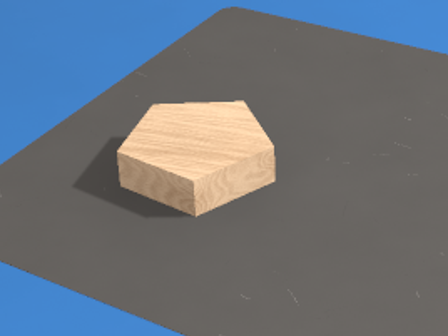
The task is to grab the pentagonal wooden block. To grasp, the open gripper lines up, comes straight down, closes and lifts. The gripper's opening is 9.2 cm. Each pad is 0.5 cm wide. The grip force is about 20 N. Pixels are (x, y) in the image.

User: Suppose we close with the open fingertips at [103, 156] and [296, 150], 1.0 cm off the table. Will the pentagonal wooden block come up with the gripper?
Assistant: Yes.
